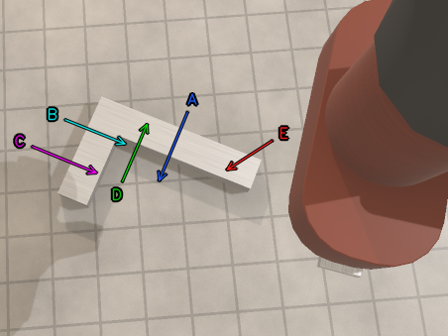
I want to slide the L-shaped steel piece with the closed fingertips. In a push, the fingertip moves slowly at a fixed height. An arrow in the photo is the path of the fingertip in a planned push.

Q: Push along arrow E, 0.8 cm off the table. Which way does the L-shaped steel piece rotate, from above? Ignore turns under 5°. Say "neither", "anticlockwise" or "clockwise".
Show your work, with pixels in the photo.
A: The push goes from (272, 140) to (227, 169).
In the photo, it goes mostly left.
The center of mass is at (148, 150).
The push's line passes below the center of mass.
Pushing left, below the center of mass, turns it clockwise.
Answer: clockwise
